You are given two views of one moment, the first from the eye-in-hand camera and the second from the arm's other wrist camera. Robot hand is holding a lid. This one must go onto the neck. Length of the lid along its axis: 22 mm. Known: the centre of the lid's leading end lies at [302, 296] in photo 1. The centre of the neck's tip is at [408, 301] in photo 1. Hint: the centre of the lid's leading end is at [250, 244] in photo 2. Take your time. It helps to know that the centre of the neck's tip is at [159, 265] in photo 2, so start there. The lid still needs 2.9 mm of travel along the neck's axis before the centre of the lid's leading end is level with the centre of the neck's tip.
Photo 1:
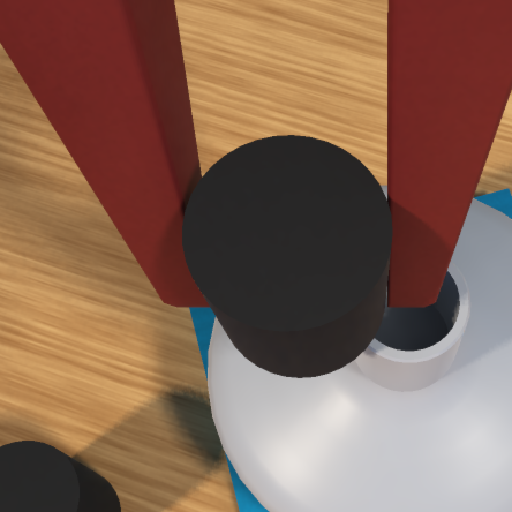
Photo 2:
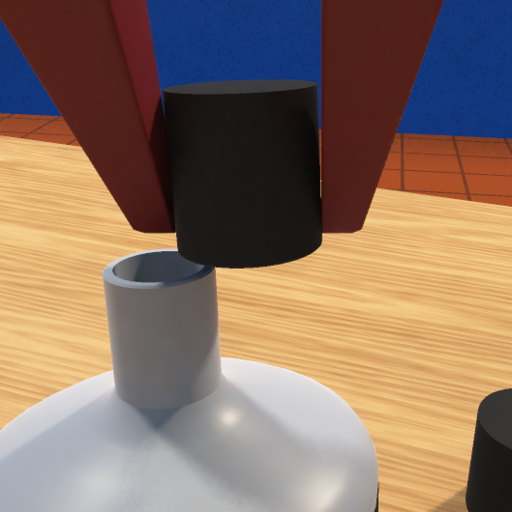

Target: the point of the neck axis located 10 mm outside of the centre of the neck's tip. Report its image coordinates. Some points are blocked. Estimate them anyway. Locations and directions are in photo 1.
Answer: [411, 275]

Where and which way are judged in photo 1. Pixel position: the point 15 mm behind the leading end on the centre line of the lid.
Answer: [293, 255]

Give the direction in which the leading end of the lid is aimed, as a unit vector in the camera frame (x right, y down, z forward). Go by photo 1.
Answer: [-0.03, 0.27, 0.96]

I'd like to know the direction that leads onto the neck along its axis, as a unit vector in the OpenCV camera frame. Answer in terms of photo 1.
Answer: [-0.01, 0.28, 0.96]

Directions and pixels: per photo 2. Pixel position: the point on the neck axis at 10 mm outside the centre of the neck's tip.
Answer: [153, 198]

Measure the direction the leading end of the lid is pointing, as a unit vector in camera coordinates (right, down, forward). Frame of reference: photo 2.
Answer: [0.03, 0.95, 0.30]

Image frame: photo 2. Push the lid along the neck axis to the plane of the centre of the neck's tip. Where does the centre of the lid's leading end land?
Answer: [251, 264]

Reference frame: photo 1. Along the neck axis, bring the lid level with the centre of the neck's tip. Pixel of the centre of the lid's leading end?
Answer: [304, 304]

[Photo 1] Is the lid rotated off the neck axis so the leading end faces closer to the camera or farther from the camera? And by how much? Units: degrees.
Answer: 0.9° farther

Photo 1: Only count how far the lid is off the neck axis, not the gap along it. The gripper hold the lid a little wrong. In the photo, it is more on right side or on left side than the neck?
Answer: Left side

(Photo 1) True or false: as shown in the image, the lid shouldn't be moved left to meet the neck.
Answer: True

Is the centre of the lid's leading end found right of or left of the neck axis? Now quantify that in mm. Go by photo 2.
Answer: 13 mm right

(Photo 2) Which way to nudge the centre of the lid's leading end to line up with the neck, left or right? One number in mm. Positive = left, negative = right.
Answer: +13
